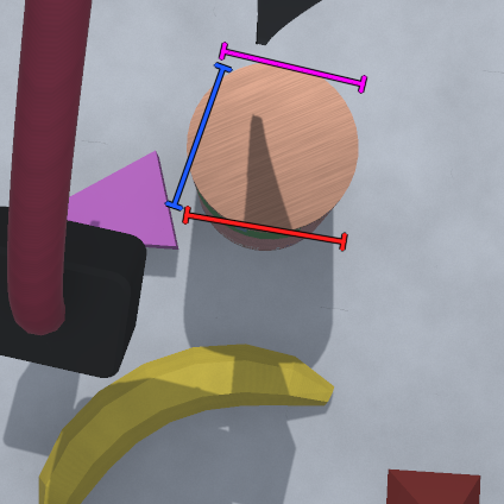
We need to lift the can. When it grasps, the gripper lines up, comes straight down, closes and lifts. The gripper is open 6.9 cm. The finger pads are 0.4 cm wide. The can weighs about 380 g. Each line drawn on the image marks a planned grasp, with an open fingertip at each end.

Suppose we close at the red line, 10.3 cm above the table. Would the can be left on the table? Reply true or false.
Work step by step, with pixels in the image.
Open fingertips: (186, 215) and (343, 241)
Way in: clear.
The fingers overlap it by 0.7 cm from their tips.
They meet a corner or a slope.
That's too steep for friction to hold.
Answer: true
